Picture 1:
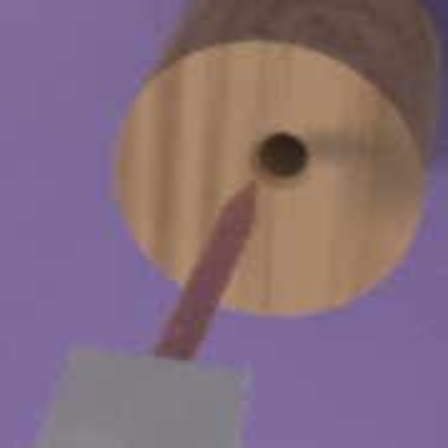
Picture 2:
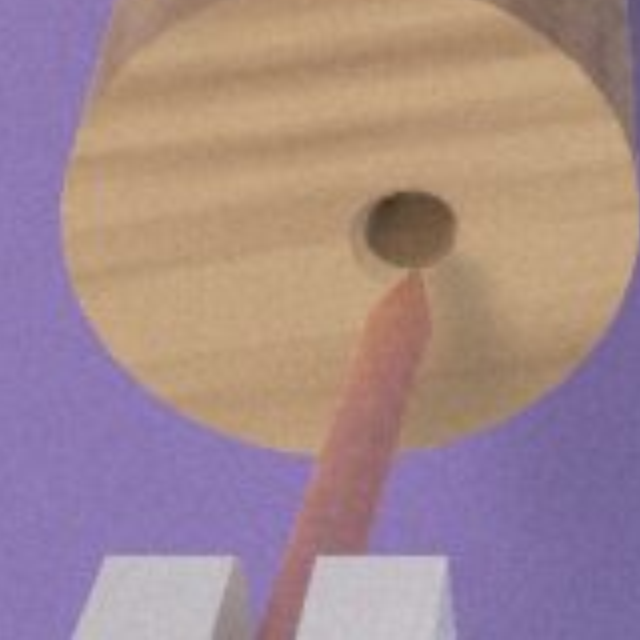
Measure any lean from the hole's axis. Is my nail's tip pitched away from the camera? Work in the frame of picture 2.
Yes.
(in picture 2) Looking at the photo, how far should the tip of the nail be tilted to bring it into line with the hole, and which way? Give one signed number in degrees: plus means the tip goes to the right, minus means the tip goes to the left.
-8°
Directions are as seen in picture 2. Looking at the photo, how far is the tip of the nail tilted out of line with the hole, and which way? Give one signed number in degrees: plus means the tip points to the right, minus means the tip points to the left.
8°
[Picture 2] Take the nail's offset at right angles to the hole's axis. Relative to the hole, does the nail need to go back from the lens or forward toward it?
Back from the lens, 2 mm.
